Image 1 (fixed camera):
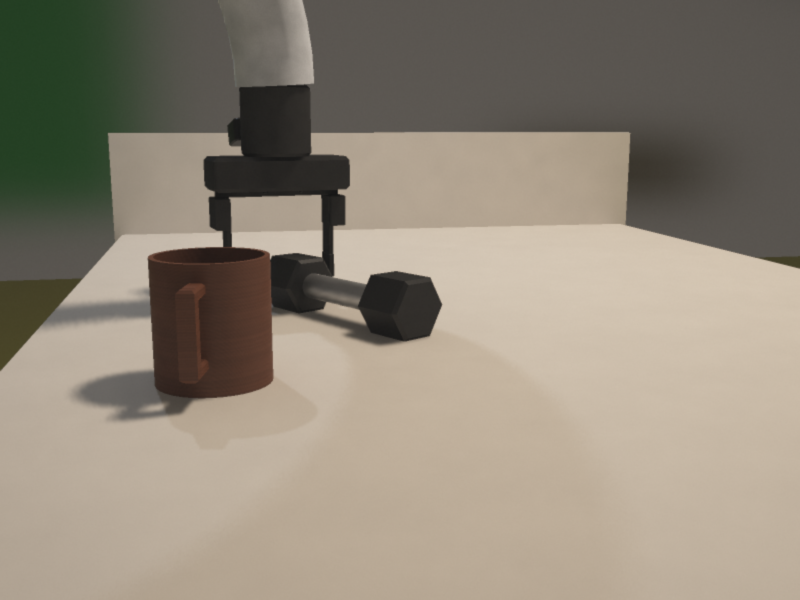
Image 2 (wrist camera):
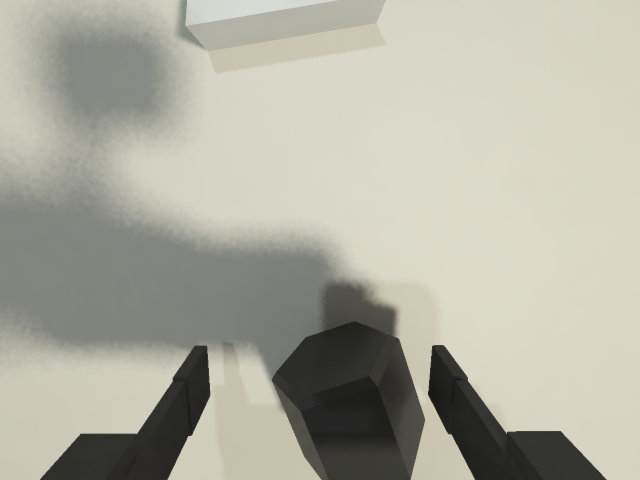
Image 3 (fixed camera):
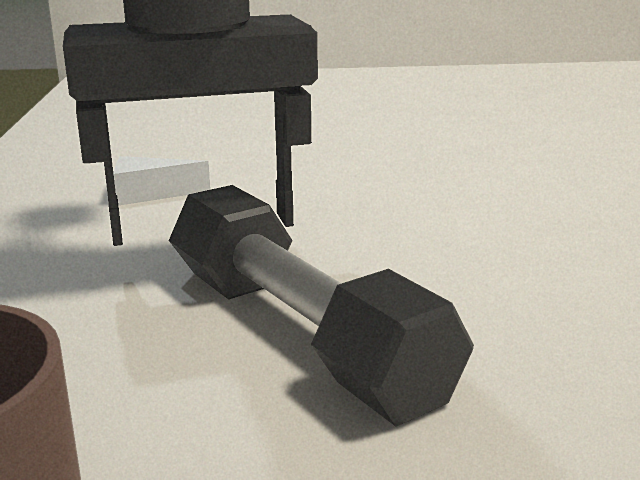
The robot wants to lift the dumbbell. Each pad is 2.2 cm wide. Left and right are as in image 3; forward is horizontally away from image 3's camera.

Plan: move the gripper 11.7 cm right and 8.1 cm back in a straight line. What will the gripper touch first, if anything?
The dumbbell
